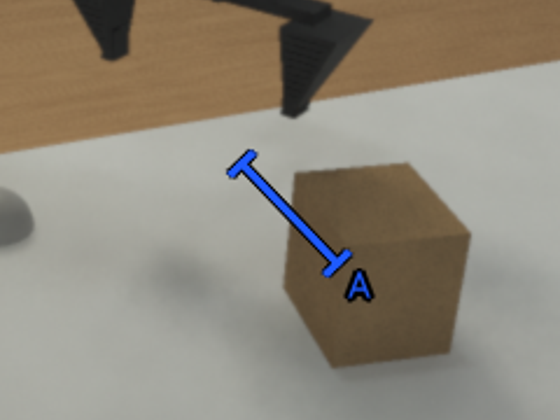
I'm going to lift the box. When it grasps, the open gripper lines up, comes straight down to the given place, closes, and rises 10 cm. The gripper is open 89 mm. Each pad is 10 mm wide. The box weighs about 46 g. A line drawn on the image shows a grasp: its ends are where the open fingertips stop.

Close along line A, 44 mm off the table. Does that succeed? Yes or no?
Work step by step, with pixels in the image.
Open fingertips: [241, 163] and [337, 263]
Way in: a finger hits the box at [363, 240].
Answer: No
